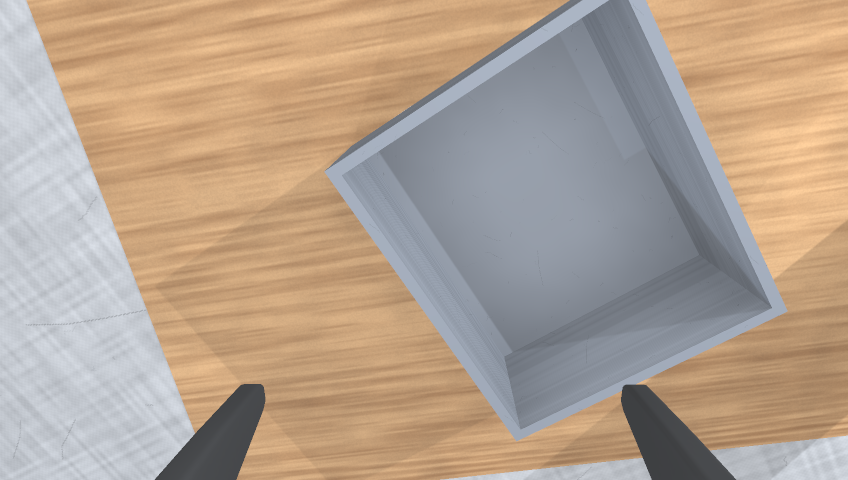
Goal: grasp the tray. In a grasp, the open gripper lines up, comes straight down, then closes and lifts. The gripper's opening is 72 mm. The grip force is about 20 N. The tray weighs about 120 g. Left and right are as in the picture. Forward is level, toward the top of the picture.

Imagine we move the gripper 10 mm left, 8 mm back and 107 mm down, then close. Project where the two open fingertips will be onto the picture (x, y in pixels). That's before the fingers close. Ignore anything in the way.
[328, 247] and [502, 245]

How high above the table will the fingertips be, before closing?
17 mm

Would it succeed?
Yes

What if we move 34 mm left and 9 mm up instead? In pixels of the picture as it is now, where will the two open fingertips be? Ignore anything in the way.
[71, 418] and [450, 419]

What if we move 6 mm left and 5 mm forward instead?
[233, 372] and [595, 372]

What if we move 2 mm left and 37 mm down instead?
[301, 309] and [565, 308]
